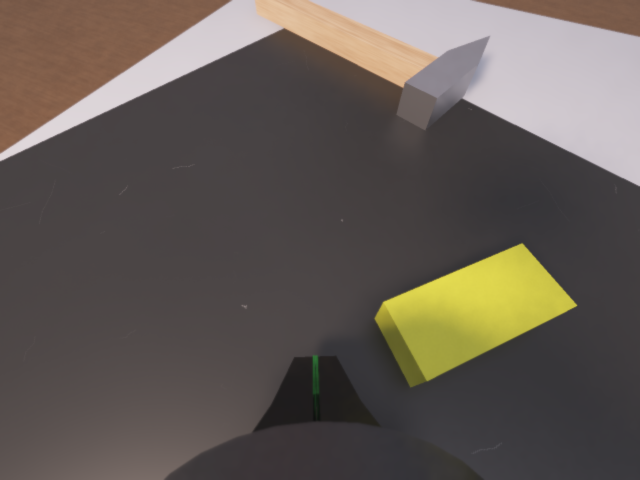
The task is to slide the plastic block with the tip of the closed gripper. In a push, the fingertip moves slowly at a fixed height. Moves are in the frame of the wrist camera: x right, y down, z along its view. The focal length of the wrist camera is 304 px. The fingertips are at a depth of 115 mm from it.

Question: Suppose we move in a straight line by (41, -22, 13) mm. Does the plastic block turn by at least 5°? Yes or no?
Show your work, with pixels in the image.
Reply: The push goes from (315, 373) to (412, 308).
In the image, it goes mostly right.
The center of mass is at (468, 312).
The push's line passes above the center of mass.
Pushing right, above the center of mass, turns it clockwise.
Answer: Yes

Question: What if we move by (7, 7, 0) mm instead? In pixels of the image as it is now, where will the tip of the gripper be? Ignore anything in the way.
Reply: (333, 392)

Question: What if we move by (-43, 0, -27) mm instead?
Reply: (167, 413)

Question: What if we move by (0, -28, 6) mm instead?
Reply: (315, 297)

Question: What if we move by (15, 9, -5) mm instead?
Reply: (357, 403)
